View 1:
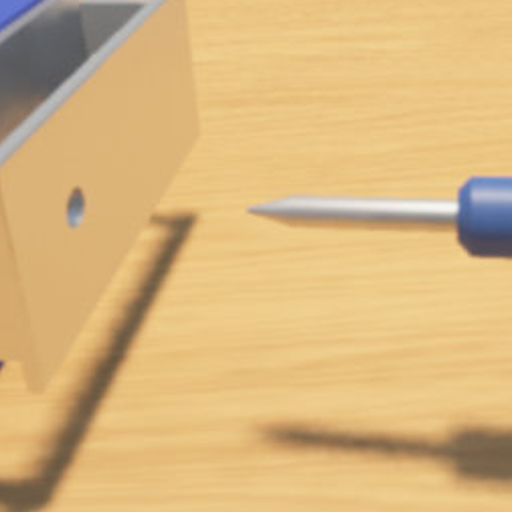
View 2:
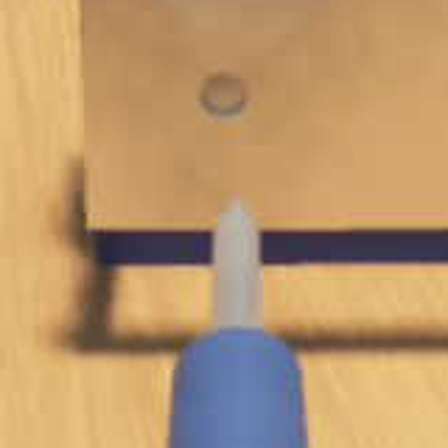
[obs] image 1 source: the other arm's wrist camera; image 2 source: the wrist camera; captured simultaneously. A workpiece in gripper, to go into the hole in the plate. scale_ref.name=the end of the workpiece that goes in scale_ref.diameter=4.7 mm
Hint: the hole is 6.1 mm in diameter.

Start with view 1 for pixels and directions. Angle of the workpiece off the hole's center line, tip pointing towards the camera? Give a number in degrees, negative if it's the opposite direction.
-1
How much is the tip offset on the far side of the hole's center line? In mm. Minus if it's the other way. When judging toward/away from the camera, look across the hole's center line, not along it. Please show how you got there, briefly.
View 1: tip at (246, 210), hole at (75, 208)
View 2: tip at (235, 199), hole at (223, 95)
Let g be the gap along the axis, d the offset away from view 1's camera, and s the offset downward in view 1
s ≈ -1.1 mm
In view 1 it looks 23.8 mm out along the axis: 0.91 g + 0.42 d = 23.8
In view 2 it looks 1.4 mm across the axis (right is positive): 0.83 d - 0.55 s = 1.4
Solving: g = 25.7 mm, d = 1.0 mm
=> 1.0
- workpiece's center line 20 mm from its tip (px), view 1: (383, 214)
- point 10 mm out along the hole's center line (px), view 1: (139, 211)
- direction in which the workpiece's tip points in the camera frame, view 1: [-0.99, 0.00, 0.16]
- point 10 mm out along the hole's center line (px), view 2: (223, 133)
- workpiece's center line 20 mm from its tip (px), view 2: (236, 303)
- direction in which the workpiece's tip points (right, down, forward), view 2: [-0.04, -0.30, 0.95]
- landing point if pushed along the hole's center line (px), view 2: (234, 92)
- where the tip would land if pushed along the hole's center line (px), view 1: (79, 201)
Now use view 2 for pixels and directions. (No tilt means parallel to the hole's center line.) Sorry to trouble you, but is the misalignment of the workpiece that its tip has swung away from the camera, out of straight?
Yes
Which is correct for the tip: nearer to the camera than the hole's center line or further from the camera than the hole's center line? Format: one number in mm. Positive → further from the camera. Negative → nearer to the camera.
-0.3
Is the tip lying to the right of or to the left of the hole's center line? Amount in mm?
right, 1.4 mm
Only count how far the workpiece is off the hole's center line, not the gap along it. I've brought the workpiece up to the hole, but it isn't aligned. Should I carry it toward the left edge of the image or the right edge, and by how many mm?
The left edge, 1.4 mm
